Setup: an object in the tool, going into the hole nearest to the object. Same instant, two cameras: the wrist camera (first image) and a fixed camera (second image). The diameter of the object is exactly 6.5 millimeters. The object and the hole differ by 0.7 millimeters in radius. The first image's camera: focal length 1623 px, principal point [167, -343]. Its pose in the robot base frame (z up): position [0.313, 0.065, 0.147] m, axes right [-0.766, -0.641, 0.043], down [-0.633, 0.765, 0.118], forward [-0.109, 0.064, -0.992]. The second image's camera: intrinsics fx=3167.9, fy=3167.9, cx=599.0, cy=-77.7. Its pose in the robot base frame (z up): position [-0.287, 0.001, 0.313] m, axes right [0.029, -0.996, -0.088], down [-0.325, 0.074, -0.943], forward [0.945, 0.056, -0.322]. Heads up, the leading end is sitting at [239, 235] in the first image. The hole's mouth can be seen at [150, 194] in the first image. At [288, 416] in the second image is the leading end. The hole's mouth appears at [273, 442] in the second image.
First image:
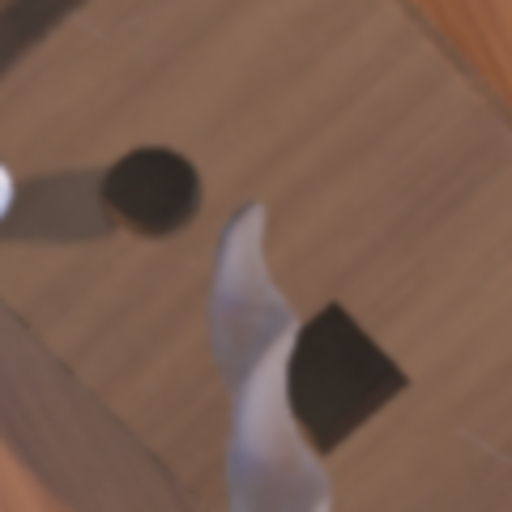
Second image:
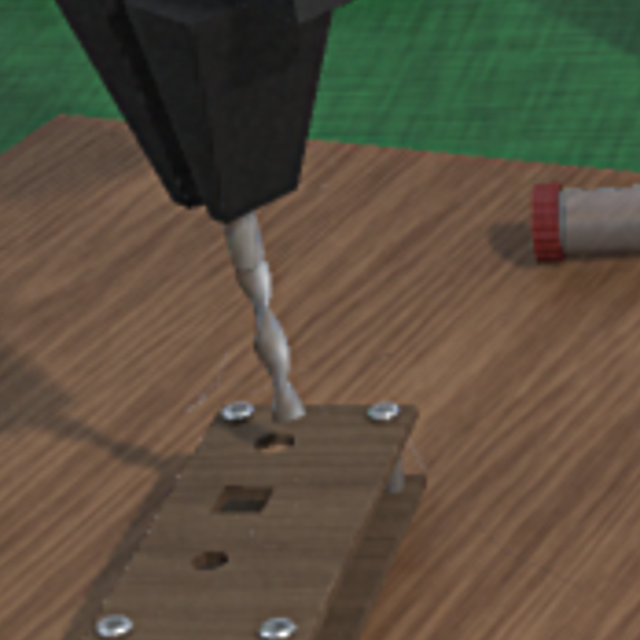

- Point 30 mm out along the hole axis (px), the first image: [166, 401]
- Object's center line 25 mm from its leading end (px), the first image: [274, 462]
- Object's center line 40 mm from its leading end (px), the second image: [243, 240]
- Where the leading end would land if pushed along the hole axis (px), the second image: [293, 453]
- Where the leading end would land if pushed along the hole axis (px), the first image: [231, 189]
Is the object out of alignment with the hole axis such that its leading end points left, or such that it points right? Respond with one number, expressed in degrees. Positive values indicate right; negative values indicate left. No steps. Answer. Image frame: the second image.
5.6
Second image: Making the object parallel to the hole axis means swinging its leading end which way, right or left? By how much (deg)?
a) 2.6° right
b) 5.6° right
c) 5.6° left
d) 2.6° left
c
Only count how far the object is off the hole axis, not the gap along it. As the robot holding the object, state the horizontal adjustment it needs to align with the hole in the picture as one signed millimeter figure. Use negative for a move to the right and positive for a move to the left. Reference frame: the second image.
+3.5 mm
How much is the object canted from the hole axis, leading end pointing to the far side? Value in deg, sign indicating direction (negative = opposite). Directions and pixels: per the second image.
3.3
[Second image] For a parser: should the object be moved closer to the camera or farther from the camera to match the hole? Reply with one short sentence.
It should be moved farther from the camera.
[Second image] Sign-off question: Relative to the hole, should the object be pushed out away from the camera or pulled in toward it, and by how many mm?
Out away from the camera, 5.7 mm
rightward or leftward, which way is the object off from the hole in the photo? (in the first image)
rightward
